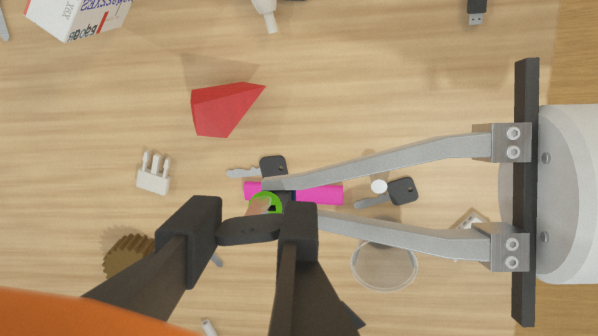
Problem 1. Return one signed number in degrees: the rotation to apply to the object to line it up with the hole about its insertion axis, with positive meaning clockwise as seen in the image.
5

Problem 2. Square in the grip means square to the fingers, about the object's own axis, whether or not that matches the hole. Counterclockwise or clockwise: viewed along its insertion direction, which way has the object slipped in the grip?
It has slipped counterclockwise in the grip.

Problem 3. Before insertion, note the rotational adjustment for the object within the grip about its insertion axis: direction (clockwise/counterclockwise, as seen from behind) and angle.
Clockwise, 10°

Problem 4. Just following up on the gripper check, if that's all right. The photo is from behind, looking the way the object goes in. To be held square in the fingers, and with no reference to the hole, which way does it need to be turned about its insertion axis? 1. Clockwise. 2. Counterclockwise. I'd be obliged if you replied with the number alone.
1

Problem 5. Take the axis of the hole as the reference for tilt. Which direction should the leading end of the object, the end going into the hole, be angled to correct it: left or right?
right

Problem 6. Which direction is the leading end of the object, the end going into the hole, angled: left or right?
left

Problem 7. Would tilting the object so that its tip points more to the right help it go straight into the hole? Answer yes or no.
yes

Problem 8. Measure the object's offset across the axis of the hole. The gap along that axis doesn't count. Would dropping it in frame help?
Yes

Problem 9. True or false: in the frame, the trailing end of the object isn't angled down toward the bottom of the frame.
False
